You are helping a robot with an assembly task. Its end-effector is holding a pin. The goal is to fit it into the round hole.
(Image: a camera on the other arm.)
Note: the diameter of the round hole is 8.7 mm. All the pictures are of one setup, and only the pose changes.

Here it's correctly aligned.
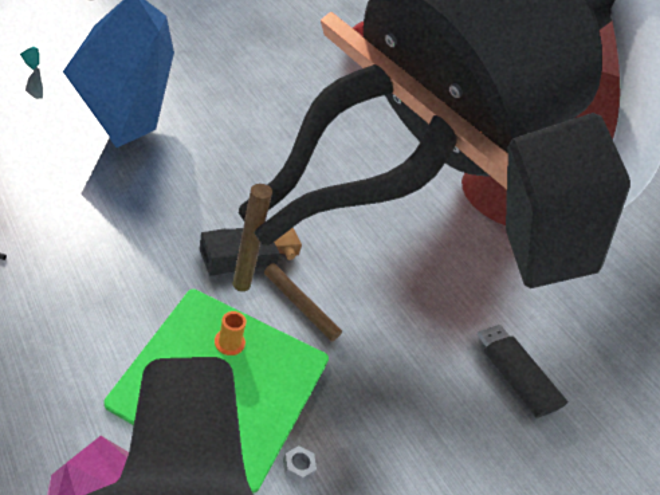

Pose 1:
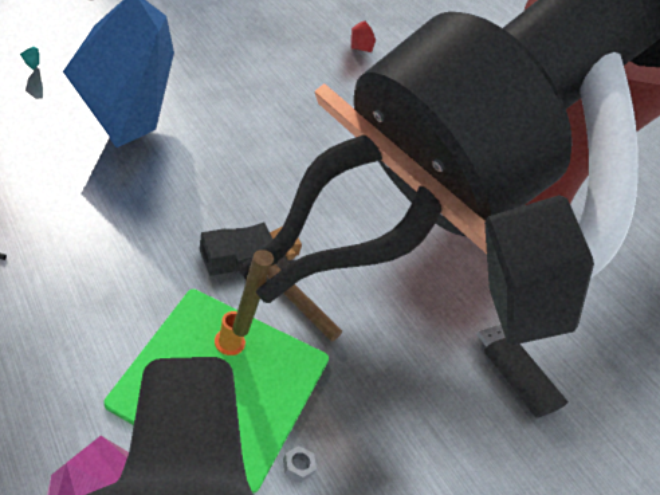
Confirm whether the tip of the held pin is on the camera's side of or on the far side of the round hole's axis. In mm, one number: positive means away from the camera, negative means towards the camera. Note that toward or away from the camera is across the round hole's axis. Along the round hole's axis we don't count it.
-4.9

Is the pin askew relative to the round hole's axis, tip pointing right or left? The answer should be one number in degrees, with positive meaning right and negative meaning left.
-3

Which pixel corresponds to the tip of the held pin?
(240, 329)

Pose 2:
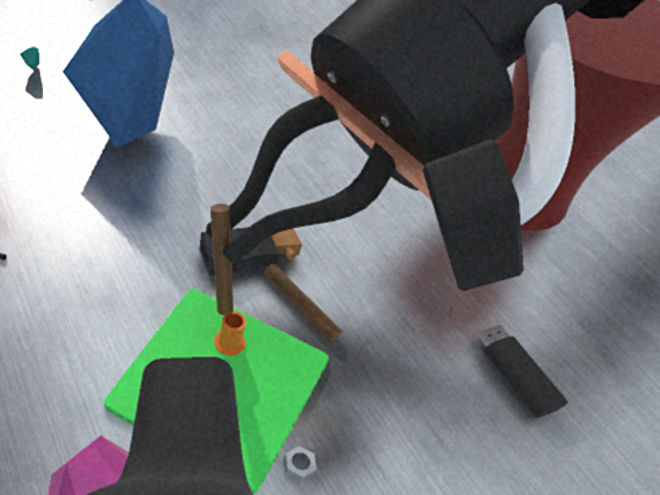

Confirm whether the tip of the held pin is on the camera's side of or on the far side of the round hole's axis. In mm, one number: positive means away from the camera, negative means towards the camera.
3.5

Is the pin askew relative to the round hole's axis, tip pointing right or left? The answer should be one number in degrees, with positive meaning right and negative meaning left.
11

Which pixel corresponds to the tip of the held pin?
(225, 310)
